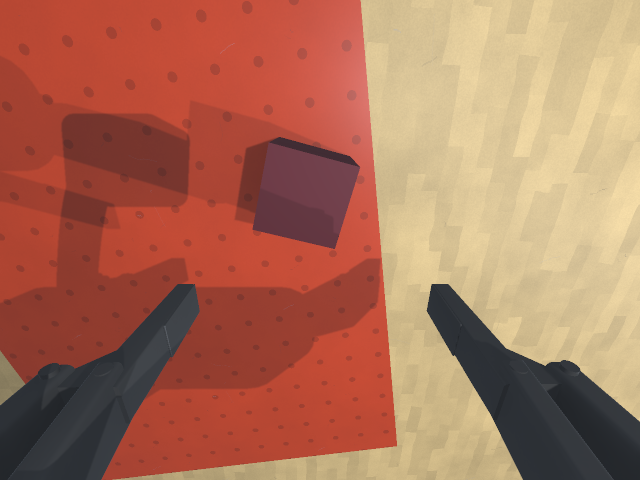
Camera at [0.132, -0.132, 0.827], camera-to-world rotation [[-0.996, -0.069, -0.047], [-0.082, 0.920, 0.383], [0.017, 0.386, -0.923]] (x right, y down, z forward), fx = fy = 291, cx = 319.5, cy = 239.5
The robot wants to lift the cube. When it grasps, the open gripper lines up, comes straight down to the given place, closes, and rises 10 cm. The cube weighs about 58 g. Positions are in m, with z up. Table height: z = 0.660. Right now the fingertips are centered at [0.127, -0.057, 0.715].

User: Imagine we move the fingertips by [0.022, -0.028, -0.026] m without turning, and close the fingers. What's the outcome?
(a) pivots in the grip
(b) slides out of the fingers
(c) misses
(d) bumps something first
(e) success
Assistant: e

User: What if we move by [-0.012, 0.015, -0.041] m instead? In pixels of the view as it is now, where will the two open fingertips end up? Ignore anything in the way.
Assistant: [244, 281] and [417, 281]

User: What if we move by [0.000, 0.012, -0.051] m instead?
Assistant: [228, 267] and [396, 267]

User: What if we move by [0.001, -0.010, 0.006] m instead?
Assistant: [188, 286] and [436, 286]

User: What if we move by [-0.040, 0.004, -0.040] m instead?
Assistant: [292, 269] and [469, 269]
